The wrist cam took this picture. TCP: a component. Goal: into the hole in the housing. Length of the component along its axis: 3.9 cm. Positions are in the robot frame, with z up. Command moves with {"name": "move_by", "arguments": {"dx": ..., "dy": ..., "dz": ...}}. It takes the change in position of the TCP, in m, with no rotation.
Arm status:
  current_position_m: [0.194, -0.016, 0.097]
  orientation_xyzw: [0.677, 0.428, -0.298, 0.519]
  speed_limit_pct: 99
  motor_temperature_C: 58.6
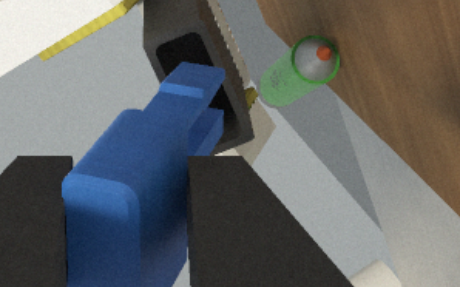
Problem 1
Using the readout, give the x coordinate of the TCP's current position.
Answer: 0.194
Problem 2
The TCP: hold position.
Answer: {"name": "move_by", "arguments": {"dx": 0.000, "dy": 0.000, "dz": 0.000}}
